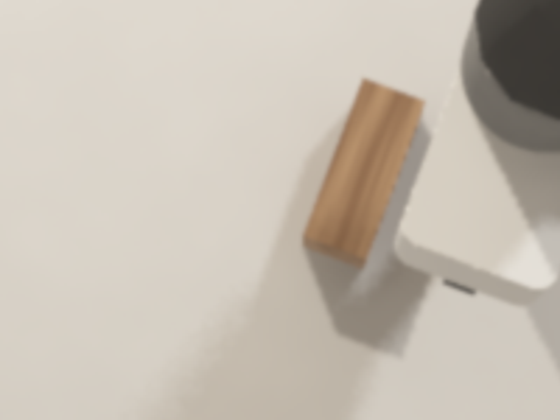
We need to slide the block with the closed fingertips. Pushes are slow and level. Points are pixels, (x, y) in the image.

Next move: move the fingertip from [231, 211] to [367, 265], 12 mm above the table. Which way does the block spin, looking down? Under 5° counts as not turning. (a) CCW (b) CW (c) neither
a

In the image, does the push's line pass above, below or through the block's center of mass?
Below it

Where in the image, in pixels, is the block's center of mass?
[363, 174]

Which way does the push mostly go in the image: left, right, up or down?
right
